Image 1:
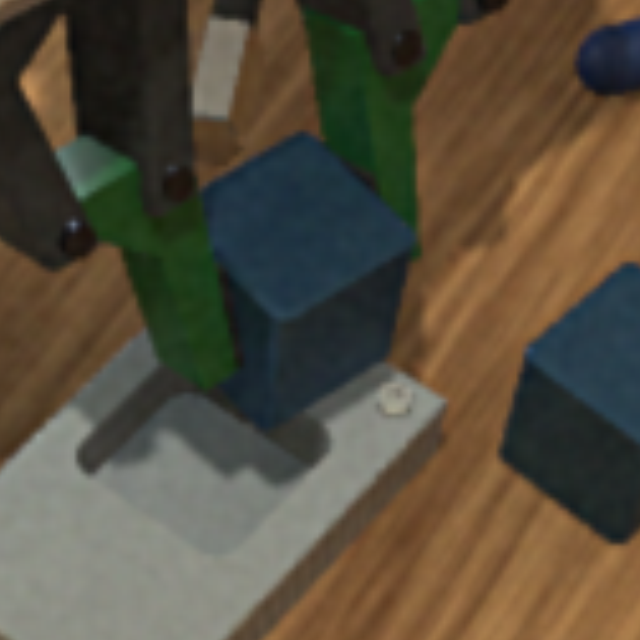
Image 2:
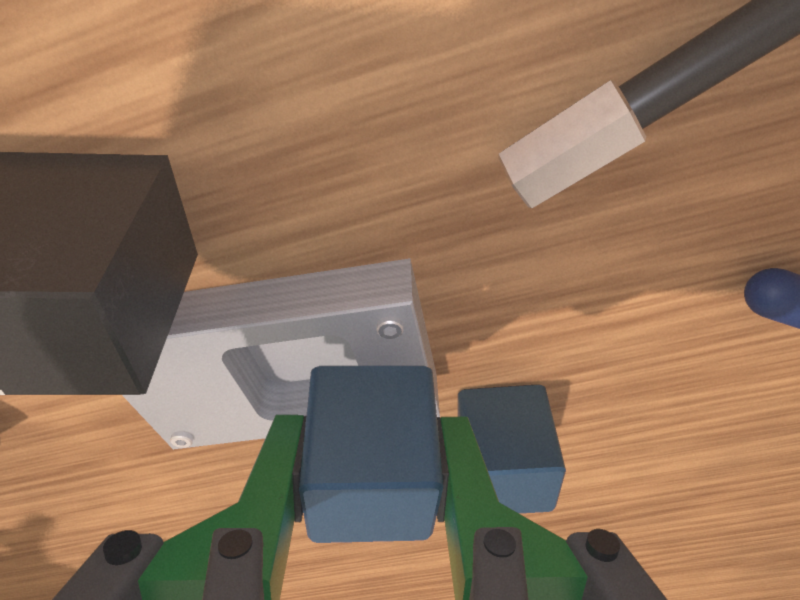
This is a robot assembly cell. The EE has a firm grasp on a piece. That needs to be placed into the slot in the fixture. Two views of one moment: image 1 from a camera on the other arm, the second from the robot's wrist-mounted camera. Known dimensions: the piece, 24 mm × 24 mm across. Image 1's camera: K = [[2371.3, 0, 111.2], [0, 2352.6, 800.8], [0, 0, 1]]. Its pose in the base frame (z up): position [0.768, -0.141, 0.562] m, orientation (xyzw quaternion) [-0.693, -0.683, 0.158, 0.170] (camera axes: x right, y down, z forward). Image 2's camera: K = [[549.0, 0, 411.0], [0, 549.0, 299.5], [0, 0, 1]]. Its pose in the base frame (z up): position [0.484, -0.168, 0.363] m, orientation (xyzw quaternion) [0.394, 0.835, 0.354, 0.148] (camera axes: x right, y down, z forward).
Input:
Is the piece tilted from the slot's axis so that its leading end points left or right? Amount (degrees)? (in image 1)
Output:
Left, 1°
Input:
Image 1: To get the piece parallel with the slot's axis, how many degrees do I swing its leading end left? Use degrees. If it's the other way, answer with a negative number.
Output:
-1
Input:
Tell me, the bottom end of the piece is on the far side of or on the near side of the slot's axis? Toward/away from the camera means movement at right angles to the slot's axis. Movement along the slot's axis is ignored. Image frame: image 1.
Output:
Far side
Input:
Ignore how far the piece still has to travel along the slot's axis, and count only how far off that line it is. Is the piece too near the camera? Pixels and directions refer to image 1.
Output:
No
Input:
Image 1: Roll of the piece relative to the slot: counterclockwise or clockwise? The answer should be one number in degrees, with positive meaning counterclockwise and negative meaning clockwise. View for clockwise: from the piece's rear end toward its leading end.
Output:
-13
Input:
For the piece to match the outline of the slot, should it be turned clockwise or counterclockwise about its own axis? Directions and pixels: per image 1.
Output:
Counterclockwise
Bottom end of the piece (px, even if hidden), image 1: (275, 340)
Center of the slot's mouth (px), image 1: (204, 448)
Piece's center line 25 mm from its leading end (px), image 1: (293, 221)
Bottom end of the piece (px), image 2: (371, 397)
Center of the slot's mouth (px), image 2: (300, 381)
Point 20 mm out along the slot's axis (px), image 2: (289, 464)
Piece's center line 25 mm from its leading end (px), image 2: (371, 515)
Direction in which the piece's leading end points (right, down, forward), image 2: [-0.05, -0.72, 0.70]
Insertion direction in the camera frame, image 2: [-0.03, -0.71, 0.71]
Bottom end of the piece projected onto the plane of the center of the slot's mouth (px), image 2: (372, 370)
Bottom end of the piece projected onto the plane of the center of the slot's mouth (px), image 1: (272, 372)
